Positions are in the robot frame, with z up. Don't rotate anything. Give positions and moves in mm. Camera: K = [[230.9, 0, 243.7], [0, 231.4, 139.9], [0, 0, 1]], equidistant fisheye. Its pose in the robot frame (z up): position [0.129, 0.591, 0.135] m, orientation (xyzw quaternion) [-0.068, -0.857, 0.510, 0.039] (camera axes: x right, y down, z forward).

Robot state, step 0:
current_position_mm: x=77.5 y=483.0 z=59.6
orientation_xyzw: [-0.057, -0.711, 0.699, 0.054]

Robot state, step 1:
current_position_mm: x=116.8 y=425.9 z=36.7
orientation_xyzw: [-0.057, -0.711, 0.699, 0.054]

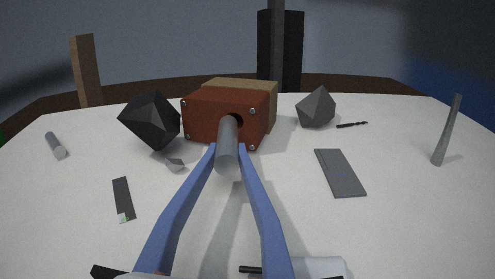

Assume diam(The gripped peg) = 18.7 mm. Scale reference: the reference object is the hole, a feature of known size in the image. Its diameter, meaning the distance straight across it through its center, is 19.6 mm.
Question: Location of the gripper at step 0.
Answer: x=77.5 y=483.0 z=59.6
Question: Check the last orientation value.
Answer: [-0.057, -0.711, 0.699, 0.054]
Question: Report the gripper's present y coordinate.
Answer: 425.9
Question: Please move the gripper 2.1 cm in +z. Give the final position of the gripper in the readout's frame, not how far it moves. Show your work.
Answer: Now at x=116.8 y=425.9 z=36.7
Move by x=0.0 y=0.0 z=21.0
x: 116.8 + 0.0 = 116.8
y: 425.9 + 0.0 = 425.9
z: 36.7 + 21.0 = 57.7
So: x=116.8 y=425.9 z=57.7
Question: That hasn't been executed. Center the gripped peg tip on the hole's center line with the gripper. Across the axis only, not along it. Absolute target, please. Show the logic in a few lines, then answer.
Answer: Now at x=116.8 y=425.9 z=36.7
Move by x=-3.4 y=1.8 z=-0.4
x: 116.8 - 3.4 = 113.4
y: 425.9 + 1.8 = 427.7
z: 36.7 - 0.4 = 36.3
So: x=113.4 y=427.7 z=36.3
